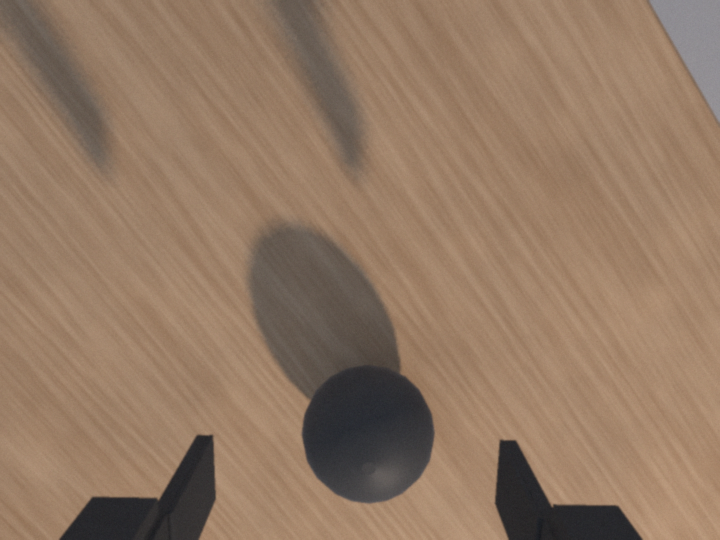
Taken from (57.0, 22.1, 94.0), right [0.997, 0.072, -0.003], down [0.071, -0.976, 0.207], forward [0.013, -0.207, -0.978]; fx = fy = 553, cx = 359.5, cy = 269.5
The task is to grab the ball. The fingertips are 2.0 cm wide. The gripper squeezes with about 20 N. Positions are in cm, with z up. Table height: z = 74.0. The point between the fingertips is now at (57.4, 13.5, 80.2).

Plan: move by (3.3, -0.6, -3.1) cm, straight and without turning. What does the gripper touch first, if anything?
The ball
